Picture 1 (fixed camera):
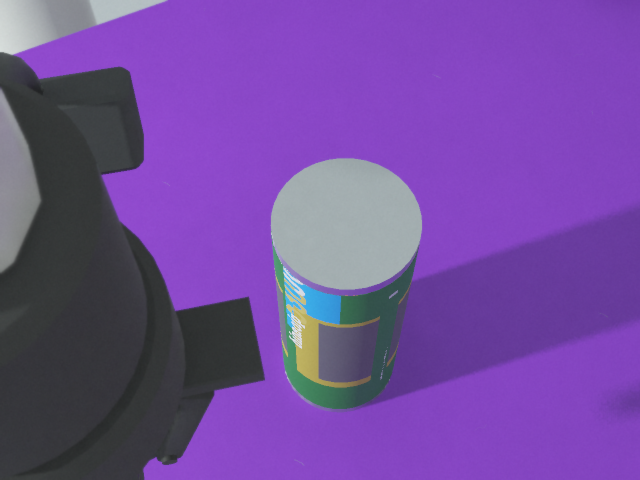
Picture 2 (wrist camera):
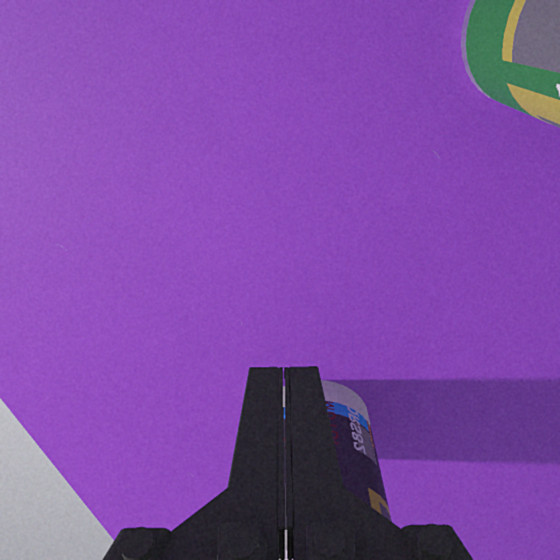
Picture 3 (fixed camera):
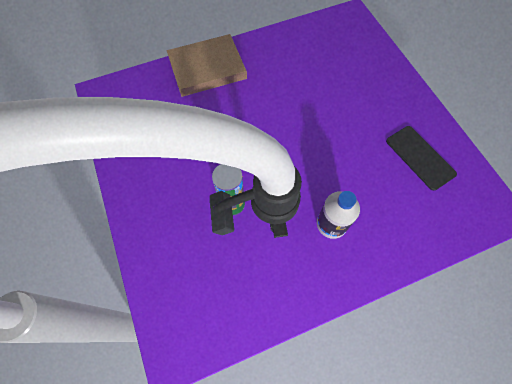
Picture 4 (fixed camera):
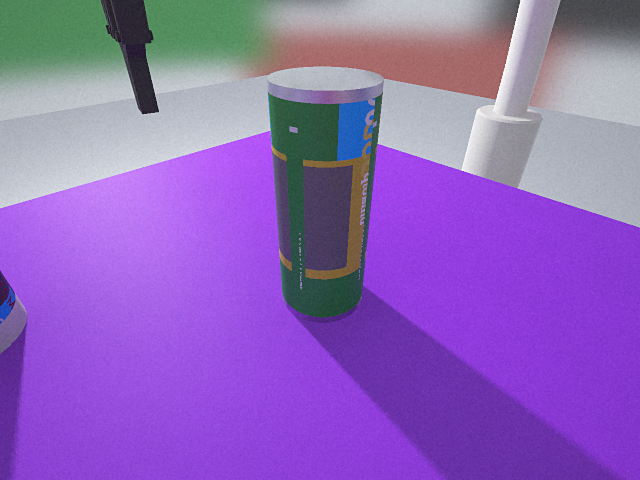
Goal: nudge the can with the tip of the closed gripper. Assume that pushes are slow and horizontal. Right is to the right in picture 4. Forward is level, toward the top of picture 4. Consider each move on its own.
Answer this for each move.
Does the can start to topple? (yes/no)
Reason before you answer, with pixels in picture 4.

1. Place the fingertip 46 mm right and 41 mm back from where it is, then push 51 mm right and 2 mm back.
Center of mass: (323, 205)
Path: (207, 133) to (308, 134)
The push is 107 mm up, and the edge of the base is 26 mm past the center of mass.
Tipping takes table friction over about 0.2, and most tables have more.
Answer: yes

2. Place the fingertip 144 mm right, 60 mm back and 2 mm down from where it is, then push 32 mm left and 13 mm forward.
Center of mass: (323, 205)
Path: (410, 152) to (339, 141)
The push is 105 mm up, and the edge of the base is 26 mm past the center of mass.
Tipping takes table friction over about 0.2, and most tables have more.
Answer: yes
